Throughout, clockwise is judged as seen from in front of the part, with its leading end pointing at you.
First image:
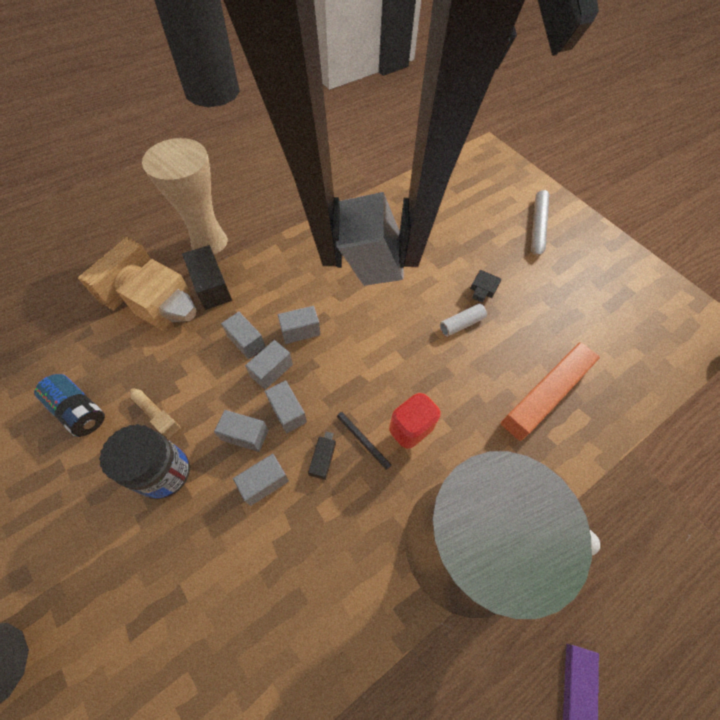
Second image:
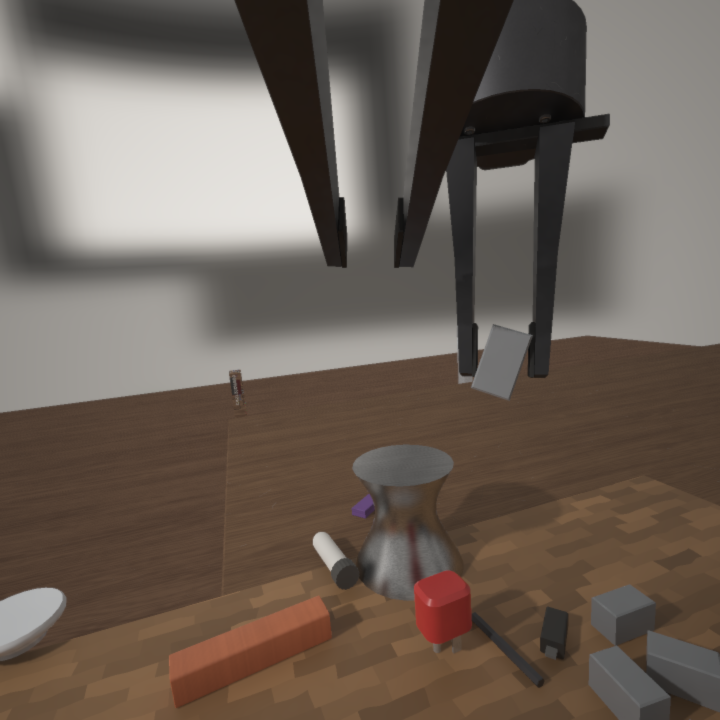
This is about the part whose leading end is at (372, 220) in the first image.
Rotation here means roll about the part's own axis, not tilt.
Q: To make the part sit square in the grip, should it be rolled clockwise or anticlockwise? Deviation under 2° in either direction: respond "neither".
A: anticlockwise
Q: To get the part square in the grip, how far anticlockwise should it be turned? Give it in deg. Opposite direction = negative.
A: 17.6
